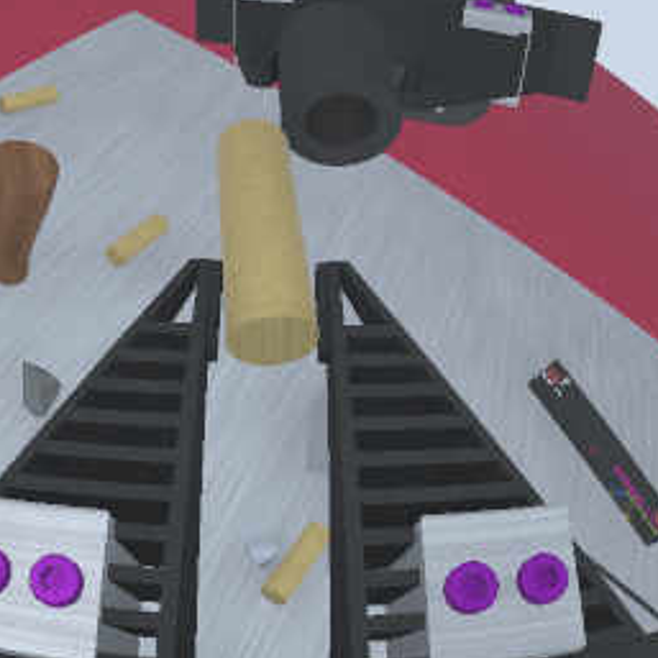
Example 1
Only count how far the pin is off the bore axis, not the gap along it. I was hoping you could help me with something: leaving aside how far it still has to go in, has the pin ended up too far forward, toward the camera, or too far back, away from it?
back
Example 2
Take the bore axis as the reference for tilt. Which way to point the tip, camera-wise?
Toward the camera.
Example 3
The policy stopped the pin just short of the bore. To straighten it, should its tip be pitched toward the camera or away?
Its tip should be pitched toward the camera.
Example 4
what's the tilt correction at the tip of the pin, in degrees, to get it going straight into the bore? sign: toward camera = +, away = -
+3.8°
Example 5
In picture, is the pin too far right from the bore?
No
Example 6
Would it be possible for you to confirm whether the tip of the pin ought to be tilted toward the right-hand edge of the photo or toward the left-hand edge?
It ought to be tilted toward the right-hand edge.
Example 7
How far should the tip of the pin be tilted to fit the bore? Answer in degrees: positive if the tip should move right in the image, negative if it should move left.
+5.3°
